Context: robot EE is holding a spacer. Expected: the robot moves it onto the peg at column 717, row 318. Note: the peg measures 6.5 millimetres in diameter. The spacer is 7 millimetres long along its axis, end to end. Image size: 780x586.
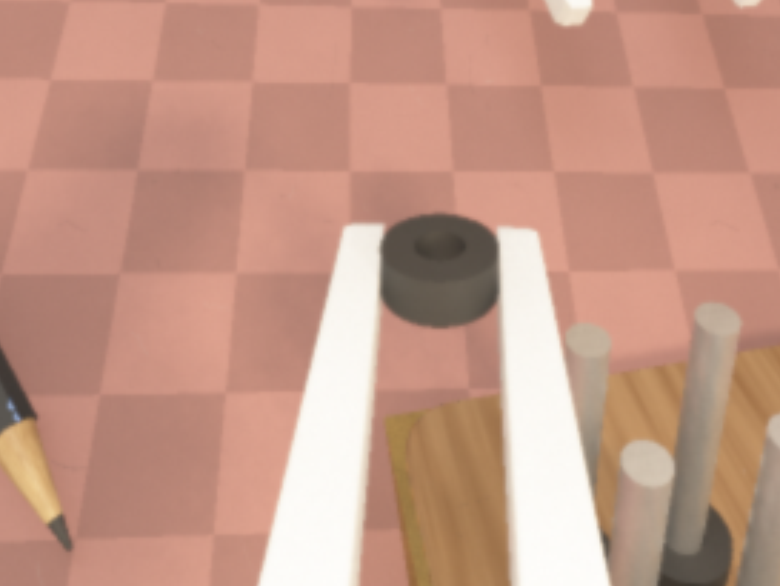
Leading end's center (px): [439, 290]
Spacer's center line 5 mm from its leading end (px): [439, 259]
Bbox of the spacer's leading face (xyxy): [380, 256, 499, 329]
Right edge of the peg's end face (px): [740, 322]
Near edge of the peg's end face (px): [719, 335]
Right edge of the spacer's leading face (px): [498, 298]
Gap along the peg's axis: 10.4 mm
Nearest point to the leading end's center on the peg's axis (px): [727, 262]
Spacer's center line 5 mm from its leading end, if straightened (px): [440, 262]
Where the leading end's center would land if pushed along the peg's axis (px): [439, 347]
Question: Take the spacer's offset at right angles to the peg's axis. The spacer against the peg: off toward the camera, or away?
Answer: toward the camera
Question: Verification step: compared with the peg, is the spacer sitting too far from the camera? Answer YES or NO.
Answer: NO
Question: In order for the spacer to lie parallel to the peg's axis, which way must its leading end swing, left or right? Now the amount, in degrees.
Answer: 2 deg left
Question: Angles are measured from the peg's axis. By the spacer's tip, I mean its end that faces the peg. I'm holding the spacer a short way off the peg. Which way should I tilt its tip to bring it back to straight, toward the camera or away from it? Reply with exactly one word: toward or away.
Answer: away
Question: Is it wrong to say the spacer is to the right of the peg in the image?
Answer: Yes
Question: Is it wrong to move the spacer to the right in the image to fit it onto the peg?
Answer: No
